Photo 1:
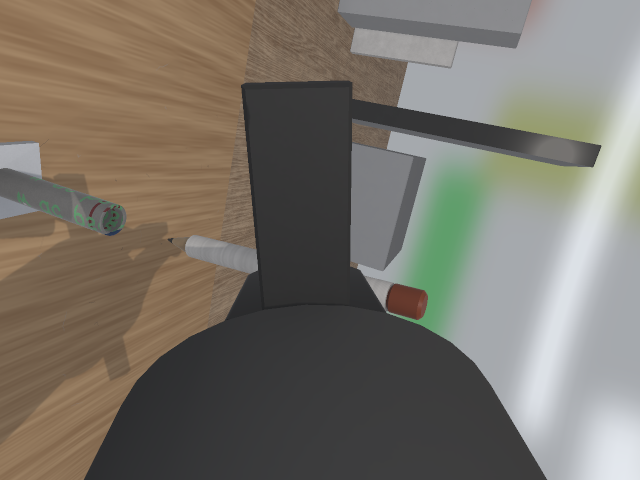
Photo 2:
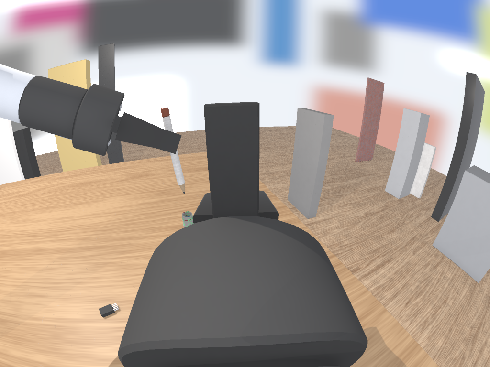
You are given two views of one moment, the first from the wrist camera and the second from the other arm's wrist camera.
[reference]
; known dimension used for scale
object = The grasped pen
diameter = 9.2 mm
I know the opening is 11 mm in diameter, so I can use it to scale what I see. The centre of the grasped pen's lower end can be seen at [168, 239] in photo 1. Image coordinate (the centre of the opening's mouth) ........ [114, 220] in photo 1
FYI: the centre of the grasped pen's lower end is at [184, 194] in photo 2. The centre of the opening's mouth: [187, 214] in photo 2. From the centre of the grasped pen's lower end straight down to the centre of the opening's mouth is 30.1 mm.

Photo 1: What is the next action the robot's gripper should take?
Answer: Swing the grasped pen's rear end 3 degrees toward the bottom of the picture and 10 degrees to the far side, pivoting on its leading end. Then guide it straight in.
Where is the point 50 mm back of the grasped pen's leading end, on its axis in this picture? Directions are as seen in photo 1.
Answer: [265, 264]
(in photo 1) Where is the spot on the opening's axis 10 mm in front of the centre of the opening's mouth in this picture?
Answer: [131, 226]
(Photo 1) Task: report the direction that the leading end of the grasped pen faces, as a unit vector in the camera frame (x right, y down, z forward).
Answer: [-0.88, -0.18, 0.45]
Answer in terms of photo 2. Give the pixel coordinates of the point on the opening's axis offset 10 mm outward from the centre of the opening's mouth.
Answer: [186, 207]
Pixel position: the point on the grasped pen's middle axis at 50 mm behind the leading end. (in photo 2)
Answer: [174, 155]
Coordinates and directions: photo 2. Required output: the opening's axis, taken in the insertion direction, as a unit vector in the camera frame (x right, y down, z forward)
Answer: [-0.02, 0.90, 0.43]
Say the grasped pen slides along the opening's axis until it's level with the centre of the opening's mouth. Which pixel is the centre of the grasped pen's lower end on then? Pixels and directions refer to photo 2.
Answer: [186, 214]
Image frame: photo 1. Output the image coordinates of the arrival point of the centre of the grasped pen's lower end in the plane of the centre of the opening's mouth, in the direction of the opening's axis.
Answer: [113, 220]
